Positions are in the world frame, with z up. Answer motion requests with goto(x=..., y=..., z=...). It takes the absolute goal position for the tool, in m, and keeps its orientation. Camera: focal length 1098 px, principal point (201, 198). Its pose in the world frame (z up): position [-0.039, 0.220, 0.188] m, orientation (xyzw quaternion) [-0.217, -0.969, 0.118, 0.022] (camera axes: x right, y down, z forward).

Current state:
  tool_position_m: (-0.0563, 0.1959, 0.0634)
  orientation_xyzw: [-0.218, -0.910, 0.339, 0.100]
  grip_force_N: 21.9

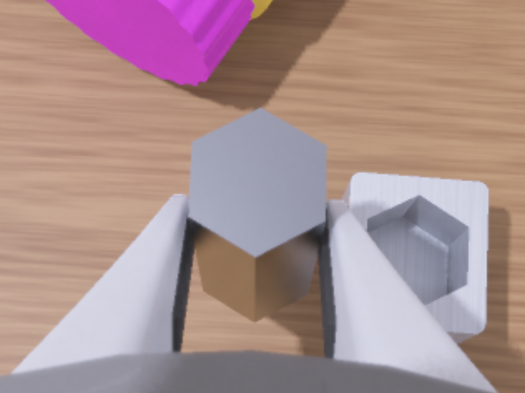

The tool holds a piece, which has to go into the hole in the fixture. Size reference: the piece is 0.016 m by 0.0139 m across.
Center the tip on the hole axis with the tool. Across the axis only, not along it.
goto(x=-0.0785, y=0.2029, z=0.0634)
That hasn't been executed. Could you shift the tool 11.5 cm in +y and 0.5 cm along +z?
goto(x=-0.0563, y=0.3109, z=0.0684)
